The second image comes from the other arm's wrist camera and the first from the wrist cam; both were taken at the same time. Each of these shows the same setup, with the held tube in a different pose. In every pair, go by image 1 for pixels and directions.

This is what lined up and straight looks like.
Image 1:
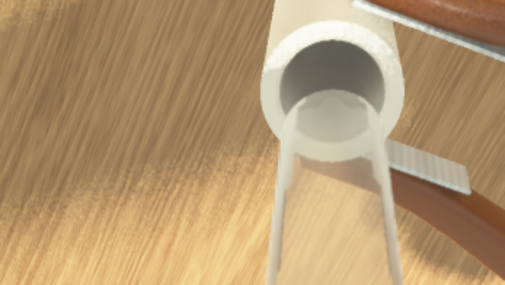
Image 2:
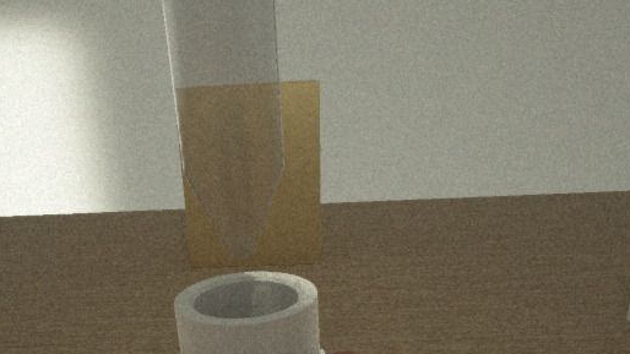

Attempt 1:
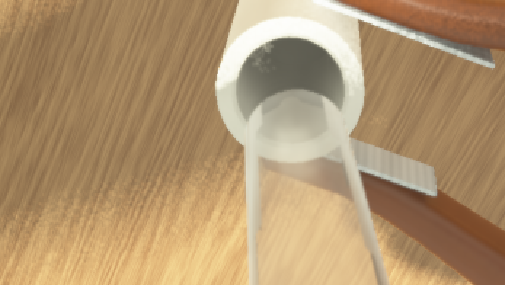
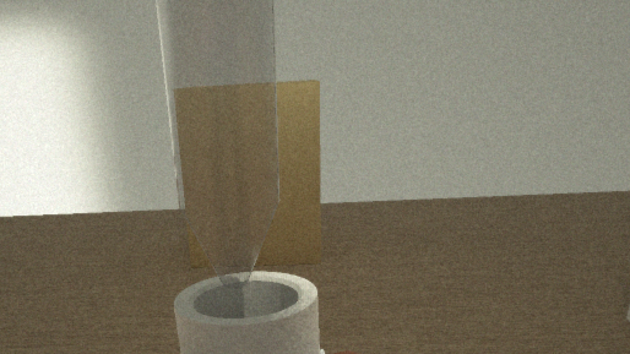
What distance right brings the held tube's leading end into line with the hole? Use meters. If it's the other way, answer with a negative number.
-0.0005

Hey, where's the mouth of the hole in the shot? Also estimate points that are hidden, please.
[290, 93]

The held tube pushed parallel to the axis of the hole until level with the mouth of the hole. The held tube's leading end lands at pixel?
[291, 103]

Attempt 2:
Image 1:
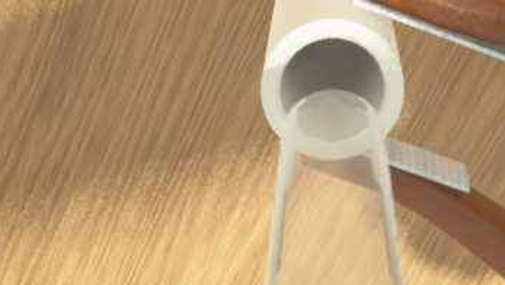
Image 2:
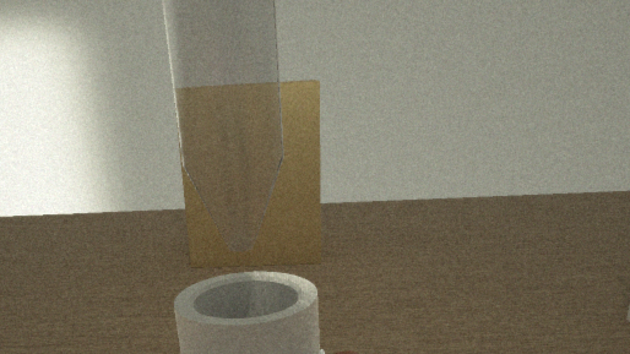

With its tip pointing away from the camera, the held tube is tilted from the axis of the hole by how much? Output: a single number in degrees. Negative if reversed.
0

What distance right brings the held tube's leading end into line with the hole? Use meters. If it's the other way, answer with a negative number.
0.0000

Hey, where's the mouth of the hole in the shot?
[332, 92]

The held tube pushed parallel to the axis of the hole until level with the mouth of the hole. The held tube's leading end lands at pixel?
[332, 91]

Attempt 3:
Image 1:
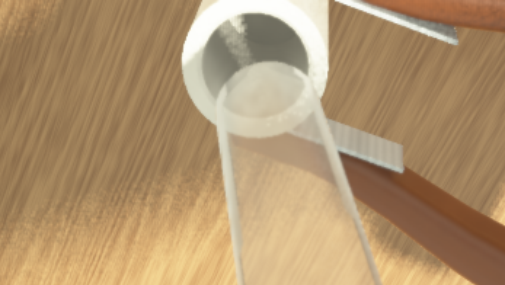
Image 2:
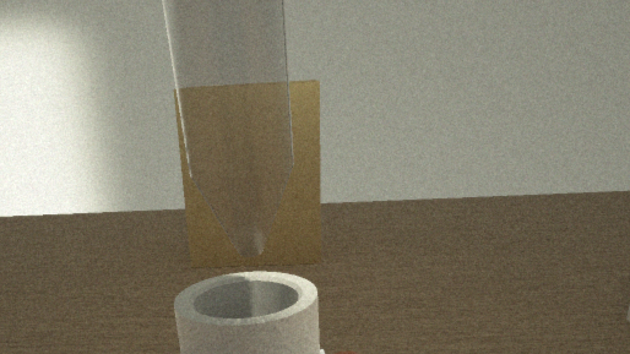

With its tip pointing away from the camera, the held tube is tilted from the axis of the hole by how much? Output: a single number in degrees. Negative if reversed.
-3

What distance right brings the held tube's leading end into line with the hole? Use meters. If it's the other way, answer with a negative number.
-0.0010

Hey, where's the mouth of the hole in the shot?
[254, 68]

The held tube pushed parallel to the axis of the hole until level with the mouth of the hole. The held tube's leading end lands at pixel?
[262, 61]

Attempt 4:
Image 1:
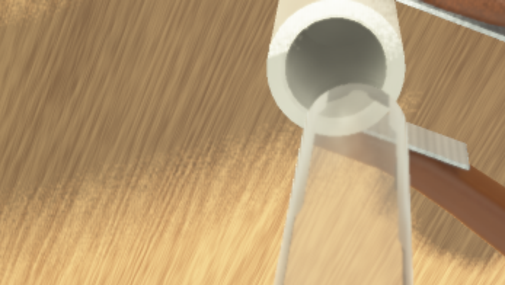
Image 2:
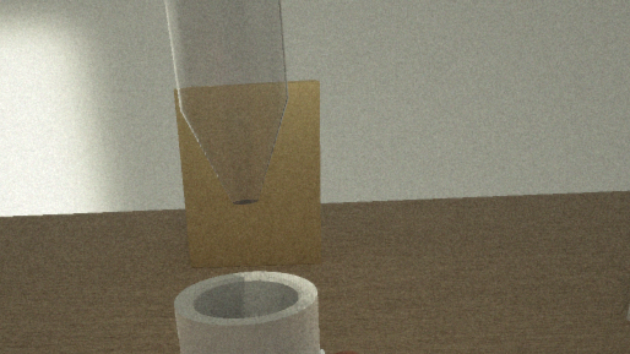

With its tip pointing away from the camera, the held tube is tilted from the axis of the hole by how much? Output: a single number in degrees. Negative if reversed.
-1

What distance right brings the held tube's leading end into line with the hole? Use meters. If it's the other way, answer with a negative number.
-0.0039

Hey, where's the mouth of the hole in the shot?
[335, 70]

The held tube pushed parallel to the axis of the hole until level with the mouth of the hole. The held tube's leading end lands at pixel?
[356, 69]

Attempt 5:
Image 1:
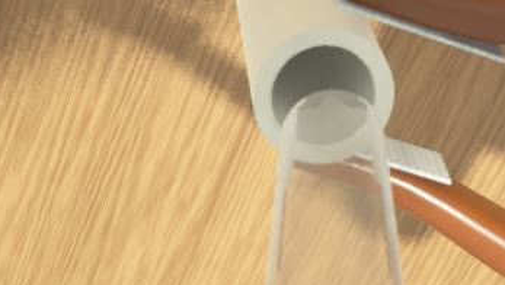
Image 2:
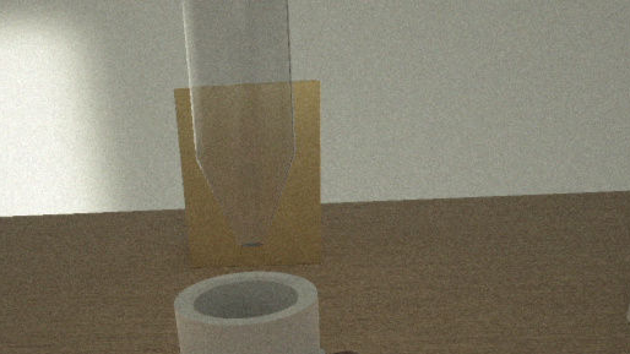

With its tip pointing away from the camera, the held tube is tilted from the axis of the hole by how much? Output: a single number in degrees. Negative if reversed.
6

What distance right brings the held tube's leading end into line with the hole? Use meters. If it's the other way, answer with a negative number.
-0.0009

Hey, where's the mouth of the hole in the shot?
[323, 98]

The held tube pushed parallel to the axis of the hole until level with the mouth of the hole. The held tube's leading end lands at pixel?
[325, 88]
